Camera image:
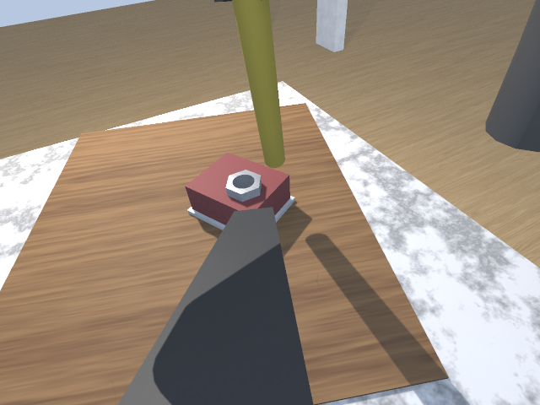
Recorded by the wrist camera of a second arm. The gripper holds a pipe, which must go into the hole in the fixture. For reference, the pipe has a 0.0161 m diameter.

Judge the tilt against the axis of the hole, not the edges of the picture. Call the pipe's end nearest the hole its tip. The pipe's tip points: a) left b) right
b
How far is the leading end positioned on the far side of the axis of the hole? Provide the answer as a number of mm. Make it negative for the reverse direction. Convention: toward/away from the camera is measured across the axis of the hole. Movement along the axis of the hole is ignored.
+7.5
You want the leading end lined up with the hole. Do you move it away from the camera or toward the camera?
toward
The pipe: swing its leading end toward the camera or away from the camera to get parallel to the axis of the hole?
toward
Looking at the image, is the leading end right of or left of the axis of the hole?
right
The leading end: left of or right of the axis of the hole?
right
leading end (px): [274, 159]
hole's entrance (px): [243, 181]
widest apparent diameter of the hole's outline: 22 px
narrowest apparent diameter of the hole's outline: 14 px
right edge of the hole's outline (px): [254, 180]
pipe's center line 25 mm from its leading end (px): [271, 138]
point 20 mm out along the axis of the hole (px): [240, 160]
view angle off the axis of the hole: 51°
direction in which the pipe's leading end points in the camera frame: [0.10, 0.45, 0.89]
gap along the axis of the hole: 12.3 mm
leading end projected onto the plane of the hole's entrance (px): [275, 171]
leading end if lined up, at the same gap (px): [241, 168]
